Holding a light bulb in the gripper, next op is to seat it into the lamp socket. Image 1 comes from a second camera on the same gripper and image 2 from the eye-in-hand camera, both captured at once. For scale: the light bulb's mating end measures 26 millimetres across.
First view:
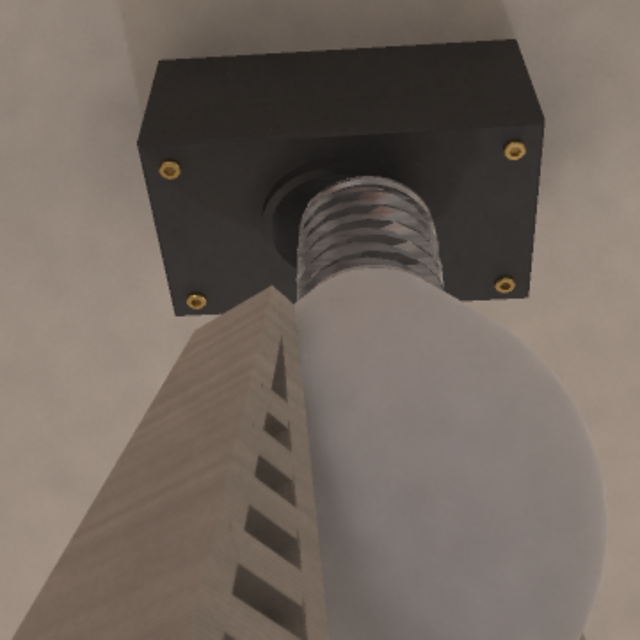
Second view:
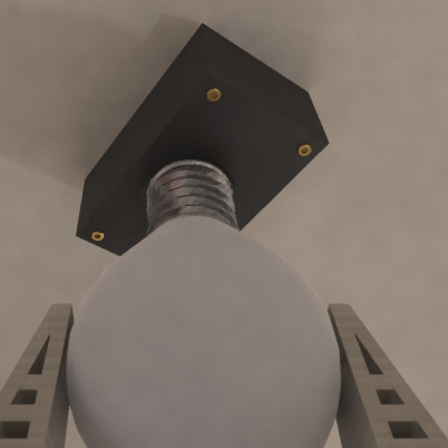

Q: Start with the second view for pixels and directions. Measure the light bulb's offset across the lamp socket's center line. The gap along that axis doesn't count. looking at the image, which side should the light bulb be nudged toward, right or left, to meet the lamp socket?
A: left
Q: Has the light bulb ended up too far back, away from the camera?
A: No
